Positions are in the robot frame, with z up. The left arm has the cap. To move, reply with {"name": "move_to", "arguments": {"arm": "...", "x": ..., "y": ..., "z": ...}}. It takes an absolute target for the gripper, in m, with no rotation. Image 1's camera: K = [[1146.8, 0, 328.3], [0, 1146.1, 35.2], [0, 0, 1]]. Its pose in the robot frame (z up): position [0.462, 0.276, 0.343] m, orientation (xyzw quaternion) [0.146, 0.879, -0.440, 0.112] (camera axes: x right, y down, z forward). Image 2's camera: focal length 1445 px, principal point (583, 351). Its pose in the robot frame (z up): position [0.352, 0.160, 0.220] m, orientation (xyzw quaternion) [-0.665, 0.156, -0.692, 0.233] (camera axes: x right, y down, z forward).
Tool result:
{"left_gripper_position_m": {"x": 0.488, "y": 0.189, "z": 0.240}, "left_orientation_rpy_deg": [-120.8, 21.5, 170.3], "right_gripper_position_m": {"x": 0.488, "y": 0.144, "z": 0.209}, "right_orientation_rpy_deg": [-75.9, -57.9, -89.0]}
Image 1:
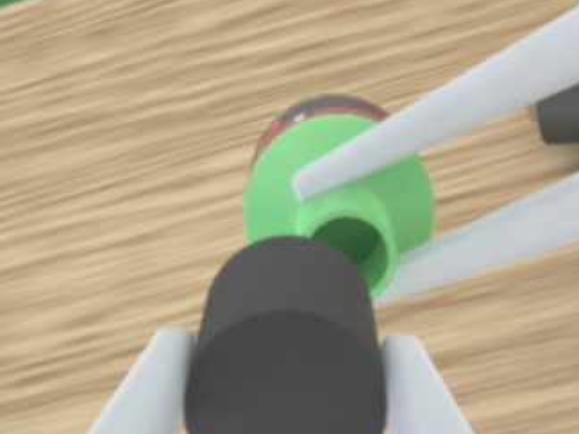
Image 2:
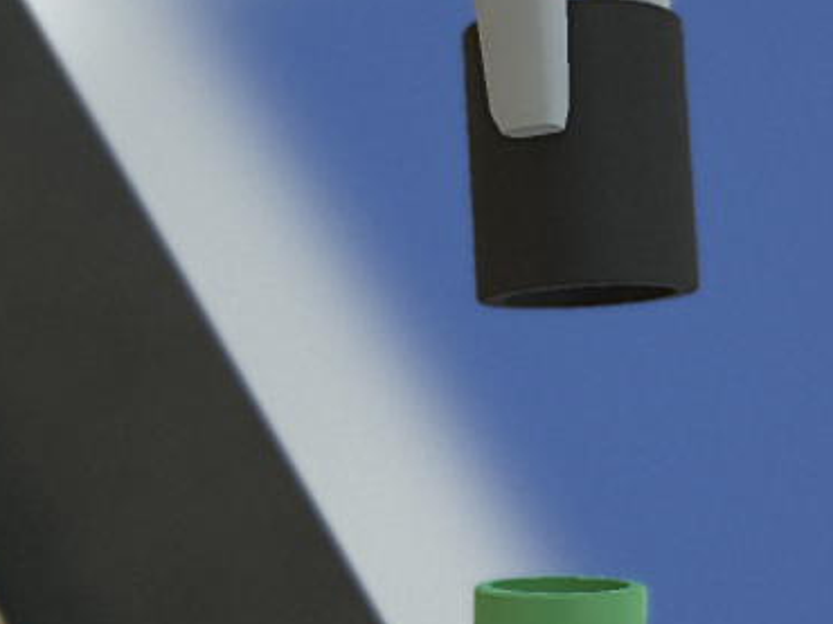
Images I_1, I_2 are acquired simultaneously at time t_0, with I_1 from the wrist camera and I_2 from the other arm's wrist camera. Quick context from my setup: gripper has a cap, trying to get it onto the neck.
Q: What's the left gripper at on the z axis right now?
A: 0.240
